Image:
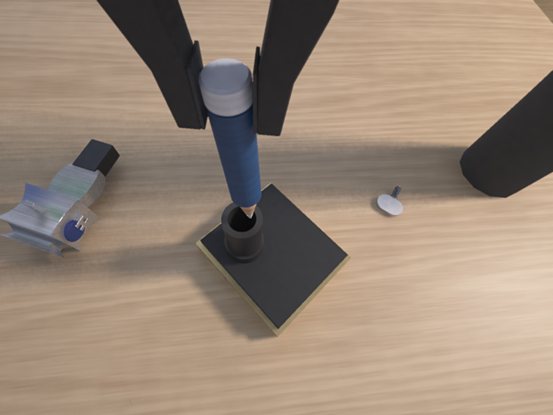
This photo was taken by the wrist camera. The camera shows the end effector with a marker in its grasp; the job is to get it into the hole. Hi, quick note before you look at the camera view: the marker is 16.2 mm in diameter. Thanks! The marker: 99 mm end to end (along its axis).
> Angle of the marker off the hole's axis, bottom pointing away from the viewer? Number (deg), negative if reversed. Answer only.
-2
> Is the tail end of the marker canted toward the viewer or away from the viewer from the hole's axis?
away
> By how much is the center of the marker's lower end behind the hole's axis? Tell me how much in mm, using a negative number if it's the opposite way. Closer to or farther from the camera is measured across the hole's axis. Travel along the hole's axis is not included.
0.0
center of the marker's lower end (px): (250, 217)
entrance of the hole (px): (242, 218)
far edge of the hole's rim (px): (241, 205)
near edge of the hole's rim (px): (243, 232)
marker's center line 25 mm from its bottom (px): (246, 196)
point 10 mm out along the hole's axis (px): (241, 212)
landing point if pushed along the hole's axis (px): (250, 218)
